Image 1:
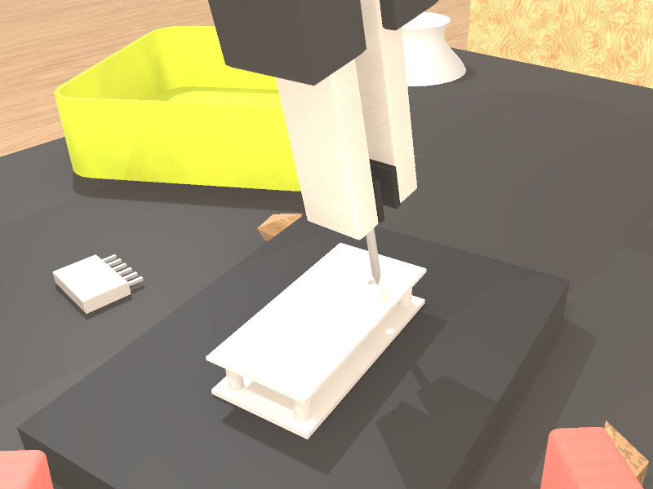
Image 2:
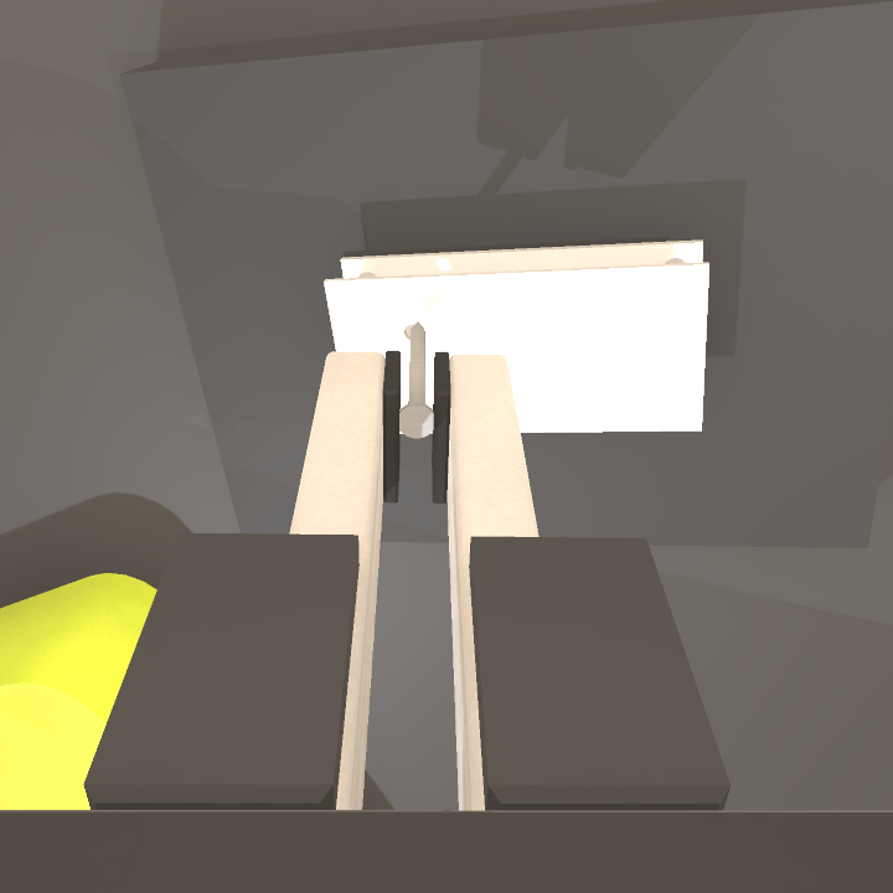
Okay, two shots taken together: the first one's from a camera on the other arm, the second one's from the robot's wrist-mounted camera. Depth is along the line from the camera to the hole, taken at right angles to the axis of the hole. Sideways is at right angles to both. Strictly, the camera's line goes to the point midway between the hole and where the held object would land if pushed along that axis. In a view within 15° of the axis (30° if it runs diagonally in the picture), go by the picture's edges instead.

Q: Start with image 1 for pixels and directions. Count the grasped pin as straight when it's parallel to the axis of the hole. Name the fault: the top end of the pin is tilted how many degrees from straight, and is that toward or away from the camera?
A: 7.8 degrees toward the camera

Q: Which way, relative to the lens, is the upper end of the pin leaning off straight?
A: Toward the lens

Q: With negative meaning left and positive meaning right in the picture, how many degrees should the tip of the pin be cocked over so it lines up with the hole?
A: -6.9°

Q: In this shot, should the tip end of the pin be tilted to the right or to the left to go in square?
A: It should be tilted to the left.

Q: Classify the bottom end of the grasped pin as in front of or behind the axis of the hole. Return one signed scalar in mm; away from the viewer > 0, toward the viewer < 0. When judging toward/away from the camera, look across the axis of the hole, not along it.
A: -3

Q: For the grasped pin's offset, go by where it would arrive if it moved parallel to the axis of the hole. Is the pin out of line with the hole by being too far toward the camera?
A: Yes
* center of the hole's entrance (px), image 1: [373, 282]
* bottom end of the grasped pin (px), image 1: [378, 284]
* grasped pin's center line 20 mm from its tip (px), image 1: [371, 238]
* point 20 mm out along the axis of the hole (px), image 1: [373, 232]
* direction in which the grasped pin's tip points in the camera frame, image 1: [0.16, 0.77, 0.62]
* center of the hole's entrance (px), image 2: [412, 333]
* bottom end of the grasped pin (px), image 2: [417, 322]
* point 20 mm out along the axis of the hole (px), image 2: [392, 374]
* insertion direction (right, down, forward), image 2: [0.16, -0.51, 0.85]
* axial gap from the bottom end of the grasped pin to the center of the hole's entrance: 1 mm
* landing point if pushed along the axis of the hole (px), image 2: [419, 319]
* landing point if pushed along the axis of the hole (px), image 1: [378, 287]

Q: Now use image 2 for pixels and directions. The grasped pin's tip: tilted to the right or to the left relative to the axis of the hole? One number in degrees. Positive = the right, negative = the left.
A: -9.9

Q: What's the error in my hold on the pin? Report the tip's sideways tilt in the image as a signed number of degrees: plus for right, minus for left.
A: -9.9°
